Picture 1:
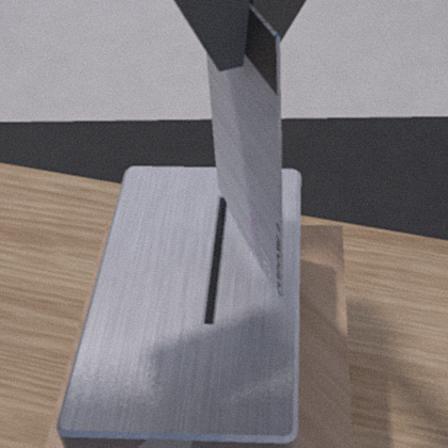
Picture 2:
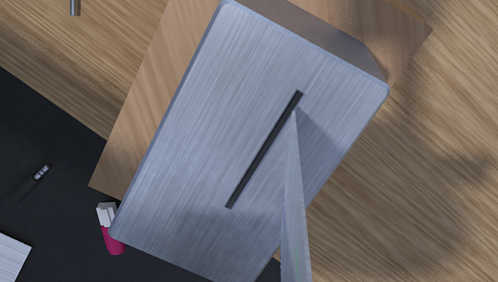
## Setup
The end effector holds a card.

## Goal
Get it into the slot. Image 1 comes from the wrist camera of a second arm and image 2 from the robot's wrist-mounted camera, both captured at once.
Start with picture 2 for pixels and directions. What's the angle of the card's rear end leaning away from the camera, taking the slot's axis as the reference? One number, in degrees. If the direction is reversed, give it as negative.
-2
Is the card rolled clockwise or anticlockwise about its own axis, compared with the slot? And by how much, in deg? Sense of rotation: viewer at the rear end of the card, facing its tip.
anticlockwise, 25°
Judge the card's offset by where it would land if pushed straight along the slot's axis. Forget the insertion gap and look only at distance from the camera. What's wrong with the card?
Too far from the camera.
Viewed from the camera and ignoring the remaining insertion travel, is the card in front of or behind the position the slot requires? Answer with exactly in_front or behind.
behind
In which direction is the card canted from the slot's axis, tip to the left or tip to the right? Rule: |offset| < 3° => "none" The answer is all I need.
none
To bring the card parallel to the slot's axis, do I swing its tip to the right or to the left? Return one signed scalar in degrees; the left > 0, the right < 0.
0
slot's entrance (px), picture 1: (216, 254)
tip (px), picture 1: (248, 237)
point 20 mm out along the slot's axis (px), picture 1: (212, 210)
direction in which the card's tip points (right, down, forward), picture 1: [0.02, 0.75, 0.67]
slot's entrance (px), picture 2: (261, 154)
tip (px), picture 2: (286, 180)
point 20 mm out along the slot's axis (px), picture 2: (259, 184)
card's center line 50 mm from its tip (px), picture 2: (291, 277)
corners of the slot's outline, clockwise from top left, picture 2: (296, 90), (303, 94), (230, 210), (224, 207)
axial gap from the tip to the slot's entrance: 8.7 mm
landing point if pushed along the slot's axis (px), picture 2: (286, 168)
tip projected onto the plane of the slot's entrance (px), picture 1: (249, 255)
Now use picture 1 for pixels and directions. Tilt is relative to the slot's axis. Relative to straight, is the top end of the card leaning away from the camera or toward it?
It leans 2 degrees away from the camera.
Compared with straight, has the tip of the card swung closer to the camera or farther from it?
closer
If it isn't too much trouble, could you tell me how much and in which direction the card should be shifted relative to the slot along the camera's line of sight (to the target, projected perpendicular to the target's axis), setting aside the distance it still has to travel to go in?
1.9 mm away from the camera
